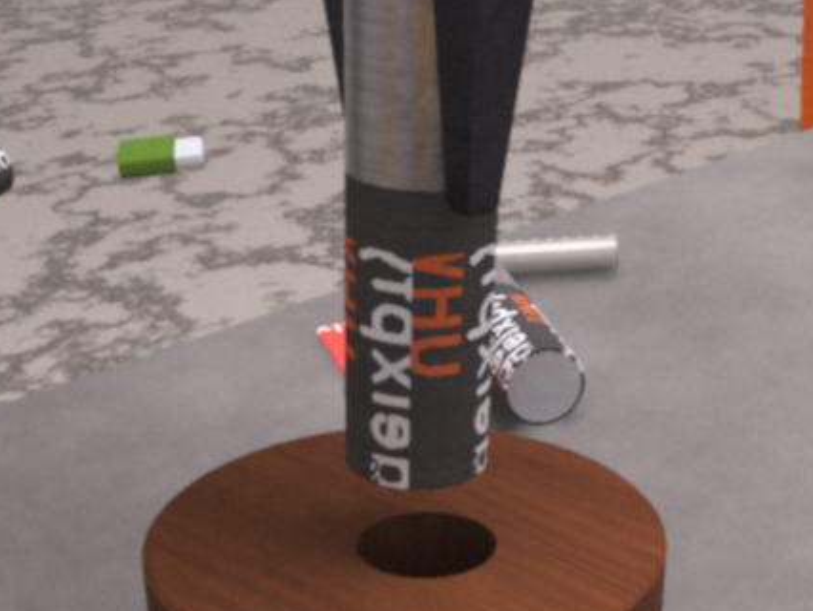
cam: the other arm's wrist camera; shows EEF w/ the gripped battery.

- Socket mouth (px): [426, 543]
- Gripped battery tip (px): [416, 459]
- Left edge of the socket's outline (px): [356, 545]
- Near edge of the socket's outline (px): [427, 578]
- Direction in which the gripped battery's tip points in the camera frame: [-0.07, 0.89, 0.45]
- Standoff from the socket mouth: 14.1 mm
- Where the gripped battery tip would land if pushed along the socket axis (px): [417, 542]

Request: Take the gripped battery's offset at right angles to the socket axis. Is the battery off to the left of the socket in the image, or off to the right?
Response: It's off to the left.

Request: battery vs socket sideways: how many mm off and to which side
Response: 1.4 mm, left

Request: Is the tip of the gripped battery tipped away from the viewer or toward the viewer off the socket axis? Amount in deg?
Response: 2° away

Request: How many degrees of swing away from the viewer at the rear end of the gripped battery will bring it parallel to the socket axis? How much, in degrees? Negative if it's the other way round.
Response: +2

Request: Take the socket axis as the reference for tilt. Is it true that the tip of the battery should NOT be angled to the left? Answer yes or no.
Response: yes
